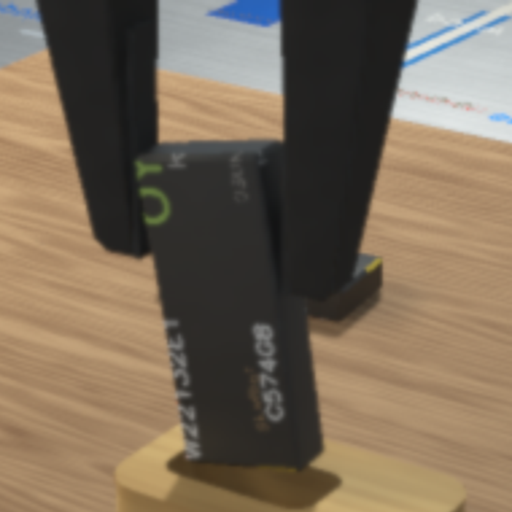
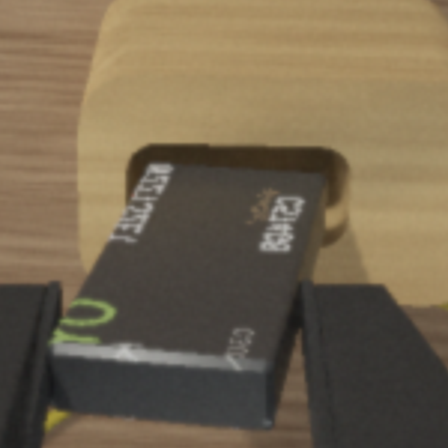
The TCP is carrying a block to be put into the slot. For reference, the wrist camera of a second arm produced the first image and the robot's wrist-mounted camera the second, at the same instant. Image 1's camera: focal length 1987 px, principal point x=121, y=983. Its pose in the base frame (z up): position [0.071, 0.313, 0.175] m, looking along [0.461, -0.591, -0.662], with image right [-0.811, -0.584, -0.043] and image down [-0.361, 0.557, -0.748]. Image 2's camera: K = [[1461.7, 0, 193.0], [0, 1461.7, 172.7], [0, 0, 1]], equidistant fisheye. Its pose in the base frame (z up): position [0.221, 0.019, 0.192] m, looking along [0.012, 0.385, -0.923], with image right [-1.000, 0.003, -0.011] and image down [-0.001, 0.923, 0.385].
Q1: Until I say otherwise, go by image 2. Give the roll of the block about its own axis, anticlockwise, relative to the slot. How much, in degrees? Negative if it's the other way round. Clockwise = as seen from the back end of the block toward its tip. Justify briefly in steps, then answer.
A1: Across its tip, its midline runs from x=156, y=190 to x=320, y=201
Matched to the slot, that would run from x=156, y=187 to x=320, y=203
So it's rolled about 2° anticlockwise
=> +2

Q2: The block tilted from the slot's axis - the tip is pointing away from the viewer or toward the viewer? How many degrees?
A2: 1° away

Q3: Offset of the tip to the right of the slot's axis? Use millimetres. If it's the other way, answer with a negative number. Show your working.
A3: Tip at x=237, y=195, slot at x=238, y=196
Gap along the axis ≈ 1.8 mm
Pushed straight in, it lands at x=237, y=189
Its miss has a component of 0.4 px to the left
Scale that way ≈ 8.63 px/mm
Offset = 0.4 / 8.63 = 0.0 mm
=> 0.0

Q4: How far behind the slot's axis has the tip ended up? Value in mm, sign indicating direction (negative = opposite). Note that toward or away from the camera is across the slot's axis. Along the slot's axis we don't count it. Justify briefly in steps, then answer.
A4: Image 2: tip at x=237, y=195, slot at x=238, y=196
Image 1: tip at x=255, y=459, slot at x=252, y=473
Let g be the gap along the axis, d the offset away from image 2's camera, and s the offset to the right in image 2
s ≈ -0.1 mm
In image 2 it looks -0.1 mm out along the axis: 0.4 g + 0.92 d = -0.1
In image 1 it looks 2.0 mm out along the axis: 0.89 g - 0.4 d - 0.23 s = 2.0
Solving: g = 1.8 mm, d = -0.9 mm
=> -0.9

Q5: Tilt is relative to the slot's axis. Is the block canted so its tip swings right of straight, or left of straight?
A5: Right

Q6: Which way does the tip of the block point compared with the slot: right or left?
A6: Right
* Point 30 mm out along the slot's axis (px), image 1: x=252, y=272
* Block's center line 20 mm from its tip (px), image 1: x=235, y=324
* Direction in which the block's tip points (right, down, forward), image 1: [0.18, 0.80, 0.57]
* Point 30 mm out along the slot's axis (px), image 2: x=243, y=319
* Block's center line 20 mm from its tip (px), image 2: x=206, y=271
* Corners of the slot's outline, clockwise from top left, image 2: x=125, y=142, x=353, y=147, x=346, y=249, x=125, y=244
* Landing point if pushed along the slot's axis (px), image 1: x=255, y=470
